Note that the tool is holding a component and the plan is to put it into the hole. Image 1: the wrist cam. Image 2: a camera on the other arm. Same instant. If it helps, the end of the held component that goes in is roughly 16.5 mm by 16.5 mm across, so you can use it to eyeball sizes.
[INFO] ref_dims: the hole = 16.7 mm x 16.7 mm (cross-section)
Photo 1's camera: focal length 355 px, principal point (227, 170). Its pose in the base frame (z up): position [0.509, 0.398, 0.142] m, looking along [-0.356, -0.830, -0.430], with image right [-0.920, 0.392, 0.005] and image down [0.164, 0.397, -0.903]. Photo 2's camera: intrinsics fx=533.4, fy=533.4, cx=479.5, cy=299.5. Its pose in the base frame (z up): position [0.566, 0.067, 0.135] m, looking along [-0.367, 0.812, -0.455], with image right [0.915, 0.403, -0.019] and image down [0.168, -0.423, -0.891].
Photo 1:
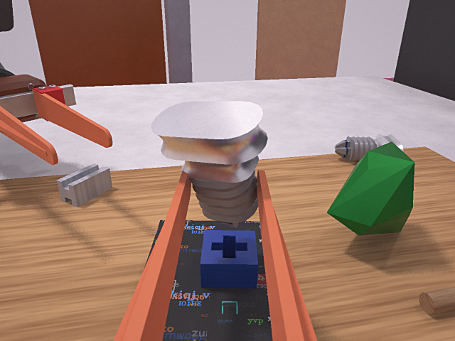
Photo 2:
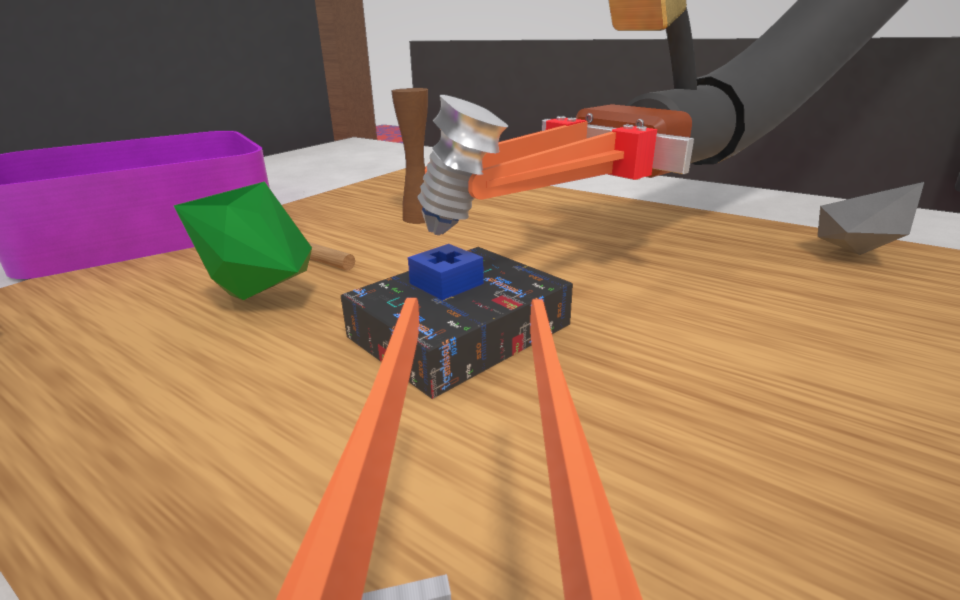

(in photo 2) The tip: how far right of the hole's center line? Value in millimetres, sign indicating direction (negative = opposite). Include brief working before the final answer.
Tip at (435, 232), hole at (445, 257)
Gap along the axis ≈ 12.3 mm
Pushed straight in, it lands at (436, 256)
Its miss has a component of 8.4 px left
Scale that way ≈ 2.11 px/mm
Offset = 8.4 / 2.11 = 4.0 mm
Final answer: -4.0

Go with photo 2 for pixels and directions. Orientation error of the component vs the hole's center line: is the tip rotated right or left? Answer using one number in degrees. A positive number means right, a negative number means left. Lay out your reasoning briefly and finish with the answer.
Tip at (435, 232)
50 mm back along its center line: (468, 126)
If it were straight, that would be at (428, 119)
The difference has a component of 39.3 px right
At about 2.36 px/mm, that's 39.3 / 2.36 = 16.7 mm
Its tail end leans asin(16.7 / 50) = 20° that way, so its tip points left
Final answer: -20

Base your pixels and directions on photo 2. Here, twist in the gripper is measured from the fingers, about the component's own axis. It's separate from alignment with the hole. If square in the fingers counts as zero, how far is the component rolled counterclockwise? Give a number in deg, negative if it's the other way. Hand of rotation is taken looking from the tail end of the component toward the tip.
-22

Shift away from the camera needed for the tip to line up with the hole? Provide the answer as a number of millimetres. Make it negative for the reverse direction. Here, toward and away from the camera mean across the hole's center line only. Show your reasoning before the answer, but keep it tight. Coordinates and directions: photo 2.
Photo 2: tip at (435, 232), hole at (445, 257)
Photo 1: tip at (237, 221), hole at (229, 246)
Let g be the gap along the axis, d the offset away from photo 2's camera, and s the offset to the right in photo 2
s ≈ -4.0 mm
In photo 2 it looks 11.9 mm out along the axis: 0.93 g + 0.38 d = 11.9
In photo 1 it looks 3.4 mm across the axis (right is positive): 0.79 d - 0.61 s = 3.4
Solving: g = 12.3 mm, d = 1.2 mm
Final answer: -1.2

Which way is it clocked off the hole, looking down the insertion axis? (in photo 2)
Clockwise

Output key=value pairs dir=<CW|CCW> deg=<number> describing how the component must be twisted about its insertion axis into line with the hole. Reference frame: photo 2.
dir=CCW deg=23

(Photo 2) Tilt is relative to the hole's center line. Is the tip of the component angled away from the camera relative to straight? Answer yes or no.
yes
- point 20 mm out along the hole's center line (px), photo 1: (229, 209)
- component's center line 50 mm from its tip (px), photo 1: (209, 133)
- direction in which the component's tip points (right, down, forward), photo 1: [0.22, 0.75, 0.63]
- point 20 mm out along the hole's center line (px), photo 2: (443, 216)
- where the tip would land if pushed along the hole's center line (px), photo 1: (236, 243)

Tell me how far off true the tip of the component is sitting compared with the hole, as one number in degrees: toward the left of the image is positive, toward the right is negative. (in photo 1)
-13°

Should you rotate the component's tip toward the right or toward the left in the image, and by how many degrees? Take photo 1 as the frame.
Toward the left, 13°
